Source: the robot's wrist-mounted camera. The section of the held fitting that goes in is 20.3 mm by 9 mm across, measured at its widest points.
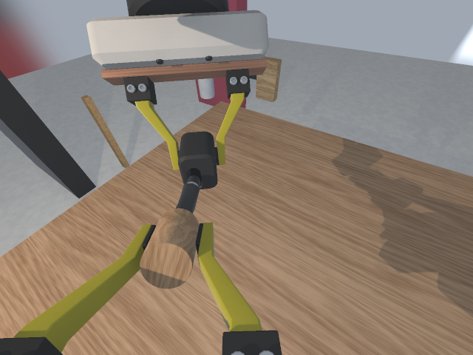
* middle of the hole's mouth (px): (195, 178)
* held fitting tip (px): (193, 186)
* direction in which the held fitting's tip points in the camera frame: [-0.01, -0.49, 0.87]
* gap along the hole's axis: 5.9 mm
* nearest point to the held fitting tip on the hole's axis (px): (194, 184)
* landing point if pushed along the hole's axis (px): (193, 180)
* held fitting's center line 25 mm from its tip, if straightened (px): (191, 213)
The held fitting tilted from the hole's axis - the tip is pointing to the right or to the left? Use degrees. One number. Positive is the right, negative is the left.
8.4
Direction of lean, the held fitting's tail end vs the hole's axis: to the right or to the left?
left
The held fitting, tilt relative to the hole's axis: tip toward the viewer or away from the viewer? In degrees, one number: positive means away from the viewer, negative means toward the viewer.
14.3
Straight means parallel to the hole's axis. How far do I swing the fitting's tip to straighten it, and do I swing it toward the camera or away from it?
14.3°, toward the camera
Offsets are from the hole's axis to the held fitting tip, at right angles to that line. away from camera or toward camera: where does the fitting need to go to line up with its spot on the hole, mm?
toward camera, 2.5 mm
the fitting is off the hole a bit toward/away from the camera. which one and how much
away, 2.5 mm
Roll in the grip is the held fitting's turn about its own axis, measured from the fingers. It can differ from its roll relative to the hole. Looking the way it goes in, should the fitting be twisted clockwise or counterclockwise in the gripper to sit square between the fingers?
It should be twisted counterclockwise in the gripper.
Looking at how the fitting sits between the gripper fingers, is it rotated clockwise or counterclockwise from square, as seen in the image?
Clockwise
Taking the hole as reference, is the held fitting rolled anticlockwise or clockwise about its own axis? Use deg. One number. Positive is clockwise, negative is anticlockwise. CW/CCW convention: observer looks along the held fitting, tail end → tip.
18.2
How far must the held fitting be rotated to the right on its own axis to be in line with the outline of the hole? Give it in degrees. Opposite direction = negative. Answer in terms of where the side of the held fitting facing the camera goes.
-18.2
